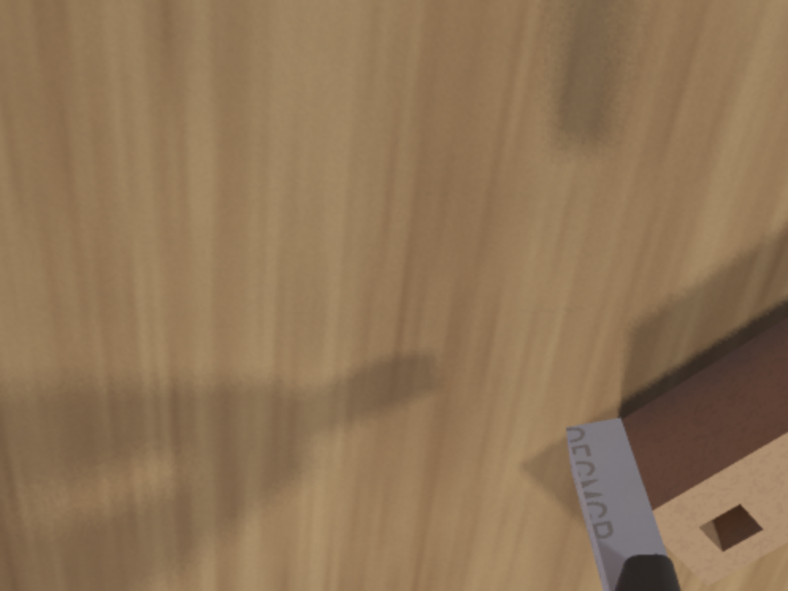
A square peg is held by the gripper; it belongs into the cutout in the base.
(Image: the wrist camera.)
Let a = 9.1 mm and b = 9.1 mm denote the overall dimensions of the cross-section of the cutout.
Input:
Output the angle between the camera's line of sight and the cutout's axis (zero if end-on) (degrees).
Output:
47.9°
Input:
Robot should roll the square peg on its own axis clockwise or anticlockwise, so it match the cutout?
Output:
anticlockwise
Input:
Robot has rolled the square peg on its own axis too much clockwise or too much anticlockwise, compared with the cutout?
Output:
clockwise
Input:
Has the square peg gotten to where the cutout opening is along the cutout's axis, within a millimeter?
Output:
No
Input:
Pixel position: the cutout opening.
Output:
[731, 528]
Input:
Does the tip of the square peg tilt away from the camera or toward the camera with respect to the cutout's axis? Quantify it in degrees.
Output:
Away, 1.6°
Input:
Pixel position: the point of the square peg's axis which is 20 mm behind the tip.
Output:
[621, 529]
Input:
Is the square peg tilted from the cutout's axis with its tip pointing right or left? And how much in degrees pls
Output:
Left, 4.5°
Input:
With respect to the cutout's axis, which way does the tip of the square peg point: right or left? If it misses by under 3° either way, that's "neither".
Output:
Left
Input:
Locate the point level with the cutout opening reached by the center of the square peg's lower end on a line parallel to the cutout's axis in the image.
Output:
[587, 399]
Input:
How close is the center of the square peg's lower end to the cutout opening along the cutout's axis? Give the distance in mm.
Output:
10.4 mm
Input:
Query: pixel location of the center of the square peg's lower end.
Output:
[594, 441]
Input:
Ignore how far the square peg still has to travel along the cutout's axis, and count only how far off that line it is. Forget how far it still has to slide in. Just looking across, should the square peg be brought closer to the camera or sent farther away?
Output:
farther away
